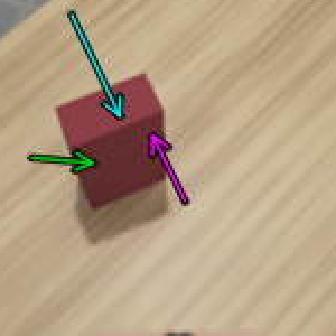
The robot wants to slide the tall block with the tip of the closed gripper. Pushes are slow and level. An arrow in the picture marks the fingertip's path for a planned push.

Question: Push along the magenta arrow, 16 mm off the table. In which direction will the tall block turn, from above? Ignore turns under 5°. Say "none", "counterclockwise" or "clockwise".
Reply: counterclockwise
